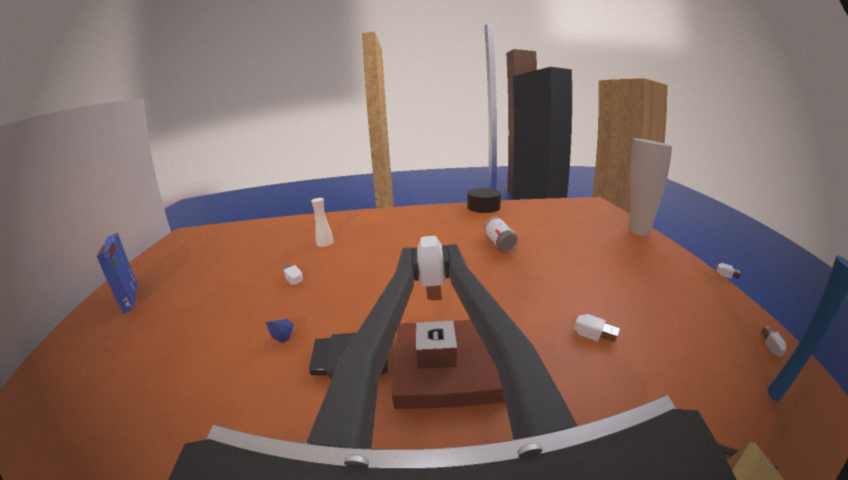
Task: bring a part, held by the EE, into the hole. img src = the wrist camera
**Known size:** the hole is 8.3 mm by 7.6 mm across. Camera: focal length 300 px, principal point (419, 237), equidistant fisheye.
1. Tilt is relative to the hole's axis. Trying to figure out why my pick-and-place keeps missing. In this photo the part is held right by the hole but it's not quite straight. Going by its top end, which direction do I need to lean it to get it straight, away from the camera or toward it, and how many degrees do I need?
Away from the camera, 6.9°

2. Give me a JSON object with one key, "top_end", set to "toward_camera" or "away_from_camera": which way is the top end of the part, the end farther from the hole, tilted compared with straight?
{"top_end": "toward_camera"}

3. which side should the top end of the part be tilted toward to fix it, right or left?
right

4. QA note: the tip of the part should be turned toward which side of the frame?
Left
